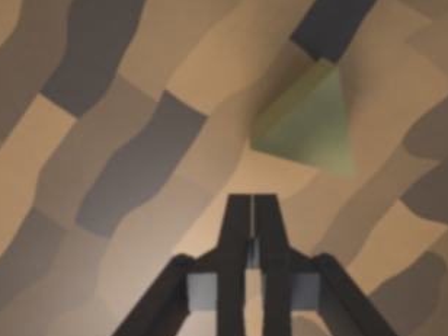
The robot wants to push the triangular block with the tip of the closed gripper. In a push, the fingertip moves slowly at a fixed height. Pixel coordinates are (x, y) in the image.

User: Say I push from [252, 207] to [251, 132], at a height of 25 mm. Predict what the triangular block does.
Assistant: It slides, and turns clockwise by about 30° (seen from above).
